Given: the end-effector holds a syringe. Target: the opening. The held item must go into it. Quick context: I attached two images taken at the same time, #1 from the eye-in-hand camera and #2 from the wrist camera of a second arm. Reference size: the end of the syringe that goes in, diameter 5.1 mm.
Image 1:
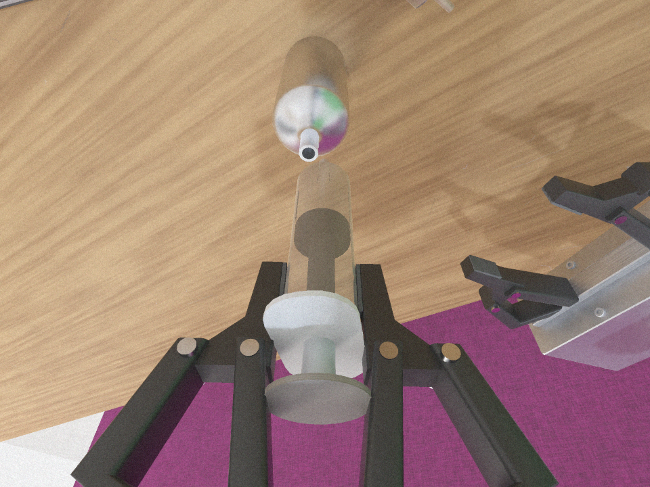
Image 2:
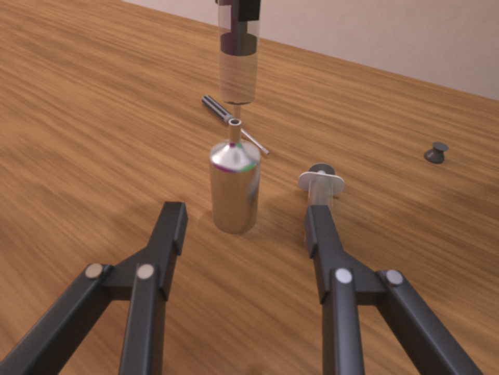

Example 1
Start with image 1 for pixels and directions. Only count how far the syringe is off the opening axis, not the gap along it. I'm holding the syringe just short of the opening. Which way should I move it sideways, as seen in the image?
Left.

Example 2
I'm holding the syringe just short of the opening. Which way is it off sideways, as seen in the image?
Right.

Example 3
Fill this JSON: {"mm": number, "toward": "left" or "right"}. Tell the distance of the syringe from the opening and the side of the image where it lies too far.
{"mm": 7.0, "toward": "right"}

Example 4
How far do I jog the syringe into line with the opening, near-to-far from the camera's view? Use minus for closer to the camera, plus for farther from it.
-0.9 mm
